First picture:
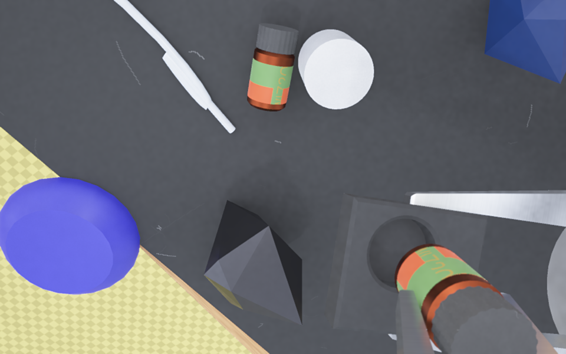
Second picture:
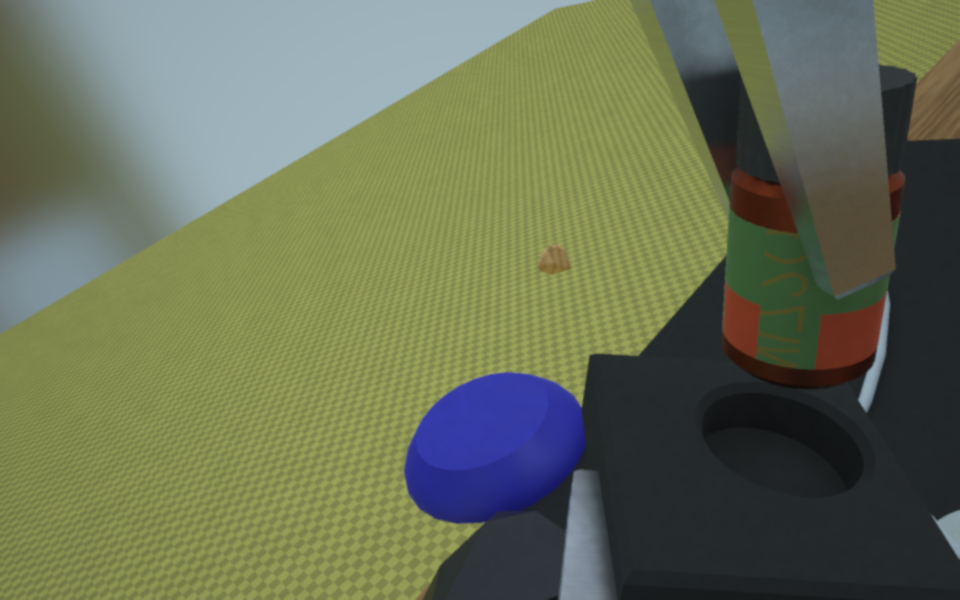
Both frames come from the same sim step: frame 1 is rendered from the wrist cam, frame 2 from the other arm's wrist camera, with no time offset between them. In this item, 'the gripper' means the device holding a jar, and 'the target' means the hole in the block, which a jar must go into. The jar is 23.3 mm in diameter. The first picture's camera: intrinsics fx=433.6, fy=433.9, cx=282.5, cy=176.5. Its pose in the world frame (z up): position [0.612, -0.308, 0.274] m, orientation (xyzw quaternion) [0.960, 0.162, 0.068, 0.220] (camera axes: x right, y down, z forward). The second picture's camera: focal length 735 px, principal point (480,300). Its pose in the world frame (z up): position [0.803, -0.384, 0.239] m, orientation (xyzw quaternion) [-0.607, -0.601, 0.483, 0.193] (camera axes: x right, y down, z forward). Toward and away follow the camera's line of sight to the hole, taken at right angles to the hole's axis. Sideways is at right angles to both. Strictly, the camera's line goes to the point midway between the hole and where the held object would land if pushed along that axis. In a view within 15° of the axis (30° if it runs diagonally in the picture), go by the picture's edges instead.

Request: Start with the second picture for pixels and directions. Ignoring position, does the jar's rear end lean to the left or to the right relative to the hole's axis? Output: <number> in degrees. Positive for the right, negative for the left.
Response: -9

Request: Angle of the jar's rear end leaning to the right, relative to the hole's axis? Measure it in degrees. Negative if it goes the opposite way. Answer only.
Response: -9

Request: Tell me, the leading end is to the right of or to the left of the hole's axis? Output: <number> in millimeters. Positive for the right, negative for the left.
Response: -2

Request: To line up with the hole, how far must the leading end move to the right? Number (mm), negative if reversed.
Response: 2

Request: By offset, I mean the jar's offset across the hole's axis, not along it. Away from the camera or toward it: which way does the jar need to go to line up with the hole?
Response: away

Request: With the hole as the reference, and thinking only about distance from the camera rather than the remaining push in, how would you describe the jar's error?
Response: Closer to the camera than the target
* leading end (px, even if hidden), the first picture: (425,273)
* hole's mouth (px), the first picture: (404,254)
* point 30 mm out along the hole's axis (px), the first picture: (443,276)
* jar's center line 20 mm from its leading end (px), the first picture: (450,300)
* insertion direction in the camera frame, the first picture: [-0.14, -0.06, 0.99]
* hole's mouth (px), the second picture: (782,434)
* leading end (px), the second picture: (794,356)
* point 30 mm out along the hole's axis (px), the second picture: (830,289)
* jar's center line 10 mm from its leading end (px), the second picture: (800,303)
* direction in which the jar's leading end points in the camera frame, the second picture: [0.10, 0.89, 0.45]
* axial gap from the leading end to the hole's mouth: 17 mm
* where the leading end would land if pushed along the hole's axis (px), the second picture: (769,435)
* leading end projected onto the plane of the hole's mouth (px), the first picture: (405,261)

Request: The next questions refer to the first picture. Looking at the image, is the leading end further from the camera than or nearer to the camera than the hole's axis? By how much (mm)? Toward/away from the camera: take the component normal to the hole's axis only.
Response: 1 mm further

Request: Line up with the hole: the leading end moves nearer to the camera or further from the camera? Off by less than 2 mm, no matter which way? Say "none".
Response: none

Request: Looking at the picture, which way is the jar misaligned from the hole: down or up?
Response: Down

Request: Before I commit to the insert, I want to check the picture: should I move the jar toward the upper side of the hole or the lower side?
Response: Move it toward the upper side in the picture.
